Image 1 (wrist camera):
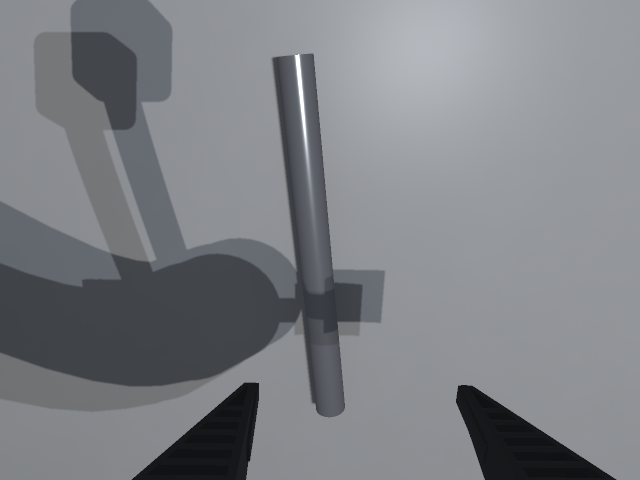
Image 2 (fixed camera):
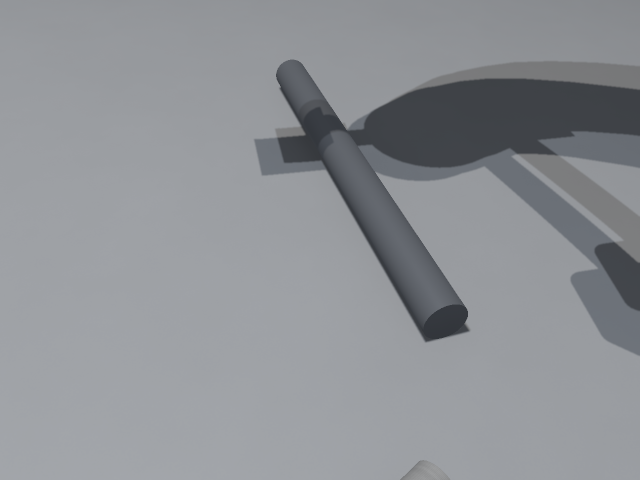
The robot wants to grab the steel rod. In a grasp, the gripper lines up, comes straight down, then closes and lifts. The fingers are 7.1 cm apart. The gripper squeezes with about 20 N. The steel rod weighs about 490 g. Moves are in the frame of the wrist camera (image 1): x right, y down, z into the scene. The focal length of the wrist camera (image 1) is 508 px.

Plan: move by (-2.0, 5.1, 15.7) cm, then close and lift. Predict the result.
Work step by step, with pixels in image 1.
Open fingertips: (257, 398) and (364, 399)
Their height above the table: 0.5 cm
Way in: clear.
The fingers overlap it by 1.4 cm from their tips.
Width at the pads: 1.9 cm
Once gripped, the pads press on it head-on.
Weight: about 490 g
Center of mass: (314, 253), 10.8 cm horizontally from the middle of where it's gripped
That's more twist than the pads can resist.
Answer: It swings in the fingers, since they grip too far from its center of mass.
